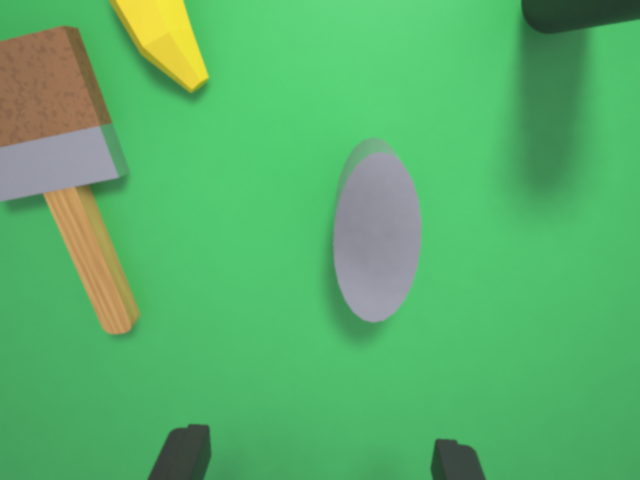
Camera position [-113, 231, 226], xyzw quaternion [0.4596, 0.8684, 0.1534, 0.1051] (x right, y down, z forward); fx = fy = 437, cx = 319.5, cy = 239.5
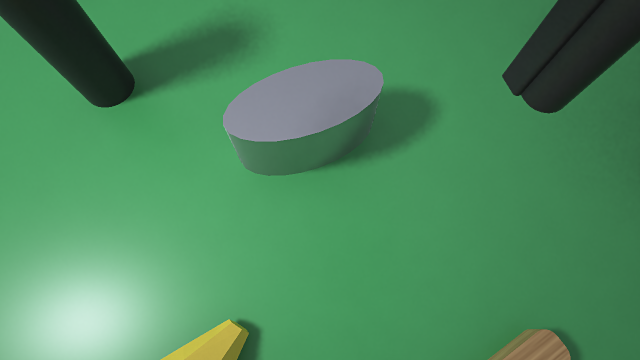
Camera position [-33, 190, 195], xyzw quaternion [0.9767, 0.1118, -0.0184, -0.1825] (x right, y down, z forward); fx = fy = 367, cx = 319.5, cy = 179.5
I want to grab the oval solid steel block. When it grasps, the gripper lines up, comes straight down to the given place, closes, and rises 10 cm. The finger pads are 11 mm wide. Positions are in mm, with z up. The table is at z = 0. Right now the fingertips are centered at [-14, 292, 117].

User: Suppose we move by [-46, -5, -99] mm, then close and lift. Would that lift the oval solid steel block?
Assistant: Yes.

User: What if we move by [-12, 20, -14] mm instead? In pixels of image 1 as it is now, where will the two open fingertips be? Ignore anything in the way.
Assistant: [285, 413] and [489, 425]
